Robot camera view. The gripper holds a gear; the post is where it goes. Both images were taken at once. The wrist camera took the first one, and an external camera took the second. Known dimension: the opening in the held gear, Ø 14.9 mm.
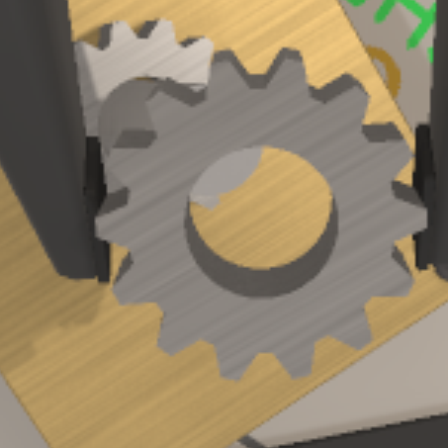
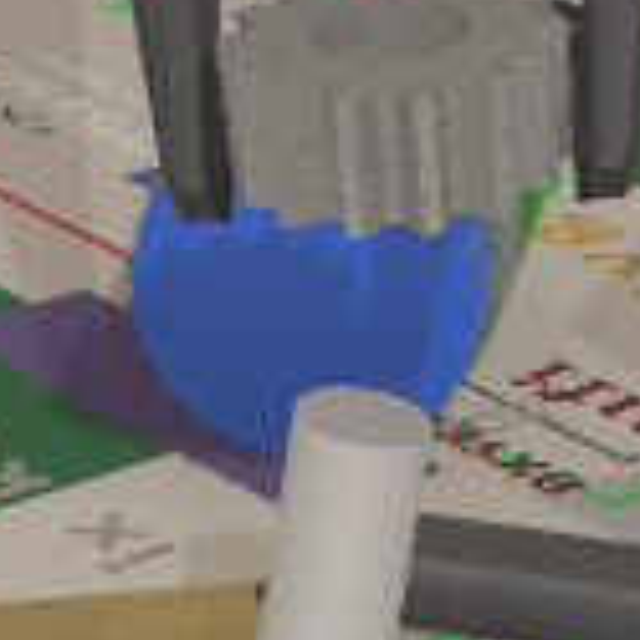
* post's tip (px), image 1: (209, 140)
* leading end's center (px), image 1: (260, 199)
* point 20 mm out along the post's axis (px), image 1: (245, 148)
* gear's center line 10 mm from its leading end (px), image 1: (261, 216)
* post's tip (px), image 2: (363, 416)
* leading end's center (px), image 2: (401, 163)
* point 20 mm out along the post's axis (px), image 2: (395, 228)
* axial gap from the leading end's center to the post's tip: 28.5 mm
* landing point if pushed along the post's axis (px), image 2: (356, 436)
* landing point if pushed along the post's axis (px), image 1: (207, 180)

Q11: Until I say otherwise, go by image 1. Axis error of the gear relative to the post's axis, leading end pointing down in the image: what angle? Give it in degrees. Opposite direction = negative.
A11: -5

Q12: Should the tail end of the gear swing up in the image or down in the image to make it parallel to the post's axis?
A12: up

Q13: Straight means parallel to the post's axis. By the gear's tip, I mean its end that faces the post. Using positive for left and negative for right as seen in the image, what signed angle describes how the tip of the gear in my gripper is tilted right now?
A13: -13°

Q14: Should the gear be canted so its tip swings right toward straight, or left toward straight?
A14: Left

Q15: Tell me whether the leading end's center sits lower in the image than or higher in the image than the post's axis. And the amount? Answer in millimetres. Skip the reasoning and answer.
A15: 4.9 mm lower

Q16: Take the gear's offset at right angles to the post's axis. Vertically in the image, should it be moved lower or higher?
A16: Higher

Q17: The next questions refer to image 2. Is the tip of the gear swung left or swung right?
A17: It's swung right.

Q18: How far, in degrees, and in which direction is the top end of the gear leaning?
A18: 13° to the left
